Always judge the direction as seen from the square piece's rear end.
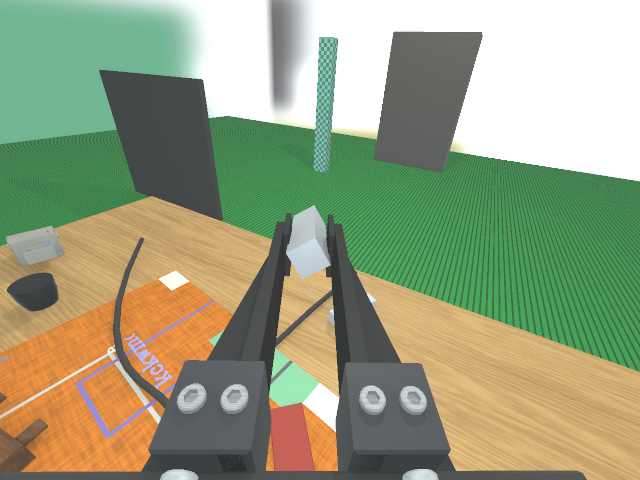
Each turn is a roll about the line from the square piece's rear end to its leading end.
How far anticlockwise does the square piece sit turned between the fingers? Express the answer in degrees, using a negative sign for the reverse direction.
30
